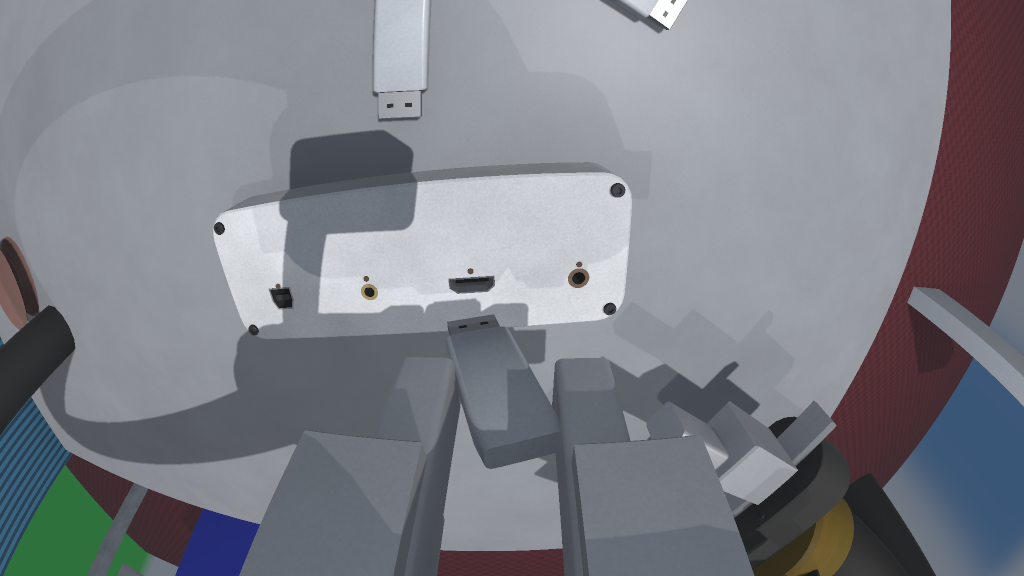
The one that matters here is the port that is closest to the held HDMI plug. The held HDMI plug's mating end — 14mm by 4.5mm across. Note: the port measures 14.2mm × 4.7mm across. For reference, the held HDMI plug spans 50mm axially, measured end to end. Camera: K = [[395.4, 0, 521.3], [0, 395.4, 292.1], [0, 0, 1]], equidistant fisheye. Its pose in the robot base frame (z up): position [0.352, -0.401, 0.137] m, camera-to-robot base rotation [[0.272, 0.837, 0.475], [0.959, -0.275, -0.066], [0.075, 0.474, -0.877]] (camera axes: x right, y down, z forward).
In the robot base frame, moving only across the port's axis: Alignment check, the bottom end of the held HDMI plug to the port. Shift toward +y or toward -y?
+y
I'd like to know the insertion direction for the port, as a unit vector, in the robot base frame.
[0.00, 0.00, -1.00]
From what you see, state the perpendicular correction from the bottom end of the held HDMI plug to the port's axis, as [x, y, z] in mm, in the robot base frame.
[-3.0, 0.7, 0.0]
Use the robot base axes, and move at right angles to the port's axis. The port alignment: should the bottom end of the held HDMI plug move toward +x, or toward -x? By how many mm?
3.0 mm -x
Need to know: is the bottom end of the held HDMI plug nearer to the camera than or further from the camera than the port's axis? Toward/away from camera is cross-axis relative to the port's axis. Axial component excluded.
Further
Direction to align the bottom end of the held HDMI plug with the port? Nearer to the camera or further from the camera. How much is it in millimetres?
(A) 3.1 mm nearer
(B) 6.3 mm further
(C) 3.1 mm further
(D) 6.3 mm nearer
A
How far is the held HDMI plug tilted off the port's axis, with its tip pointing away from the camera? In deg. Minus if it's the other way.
3
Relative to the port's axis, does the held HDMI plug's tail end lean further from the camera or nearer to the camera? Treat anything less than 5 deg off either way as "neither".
neither
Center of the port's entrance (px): (472, 285)
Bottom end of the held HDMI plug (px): (471, 324)
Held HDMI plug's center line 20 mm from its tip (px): (487, 363)
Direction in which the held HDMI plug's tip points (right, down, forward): [-0.31, -0.44, 0.85]
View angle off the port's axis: 27 deg
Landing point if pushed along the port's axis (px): (473, 293)
